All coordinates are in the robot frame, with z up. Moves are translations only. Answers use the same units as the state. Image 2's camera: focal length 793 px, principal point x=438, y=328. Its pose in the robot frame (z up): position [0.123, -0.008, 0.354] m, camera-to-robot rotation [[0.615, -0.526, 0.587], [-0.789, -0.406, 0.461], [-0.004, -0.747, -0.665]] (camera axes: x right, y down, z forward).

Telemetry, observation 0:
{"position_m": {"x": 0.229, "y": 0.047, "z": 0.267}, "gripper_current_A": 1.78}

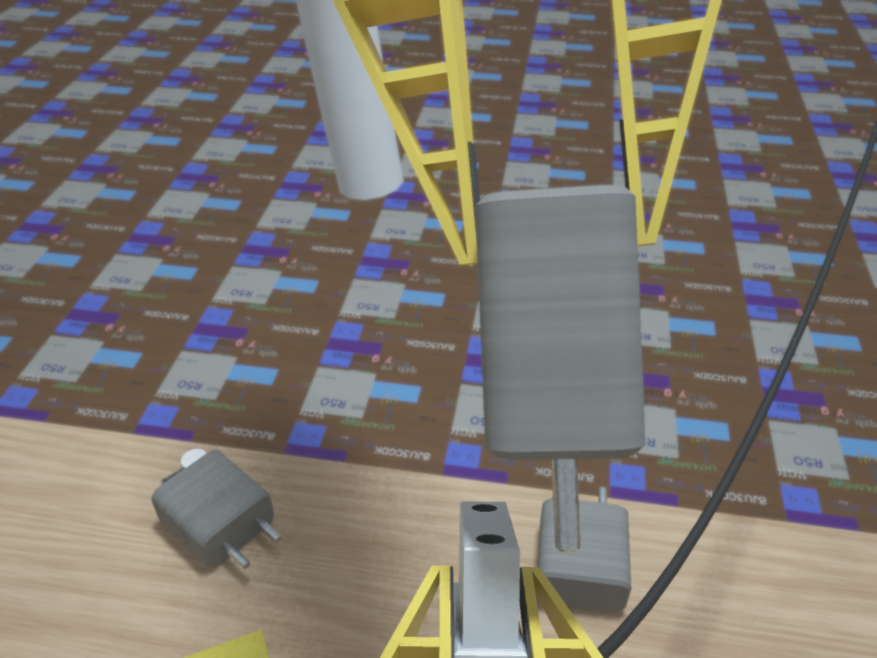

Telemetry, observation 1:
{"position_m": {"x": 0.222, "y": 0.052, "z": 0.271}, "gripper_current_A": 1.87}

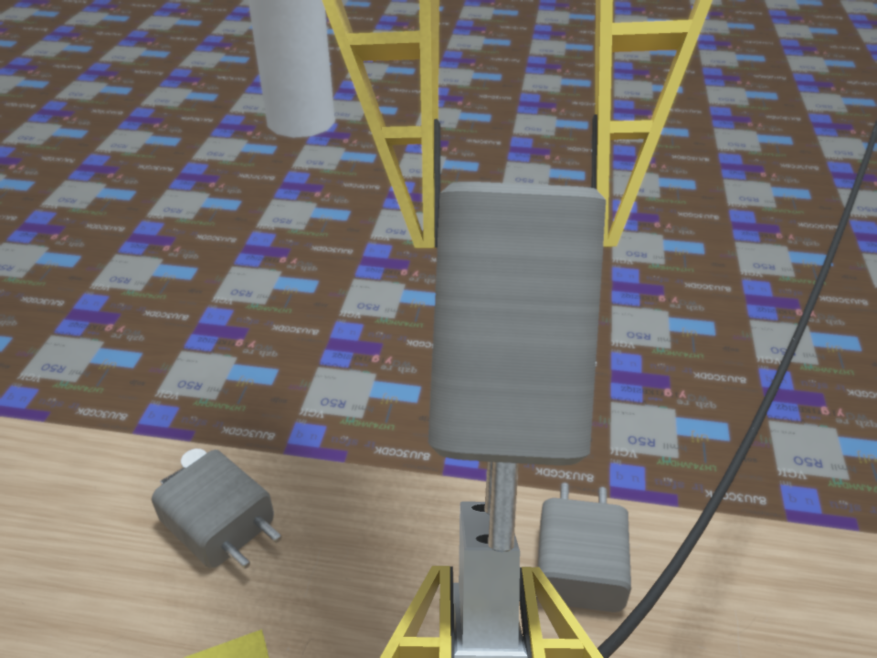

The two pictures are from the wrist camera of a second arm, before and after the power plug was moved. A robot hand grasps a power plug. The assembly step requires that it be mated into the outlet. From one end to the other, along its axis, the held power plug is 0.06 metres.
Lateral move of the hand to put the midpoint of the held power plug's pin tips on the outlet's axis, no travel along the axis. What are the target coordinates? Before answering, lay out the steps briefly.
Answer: Now at {"x": 0.222, "y": 0.052, "z": 0.271}
Move by {"x": 0.005, "y": 0.006, "z": -0.006}
x: 0.222 + 0.005 = 0.227
y: 0.052 + 0.006 = 0.058
z: 0.271 - 0.006 = 0.265
=> {"x": 0.227, "y": 0.058, "z": 0.265}
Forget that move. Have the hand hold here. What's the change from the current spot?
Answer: {"x": 0.000, "y": 0.000, "z": 0.000}
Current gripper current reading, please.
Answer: 1.87 A
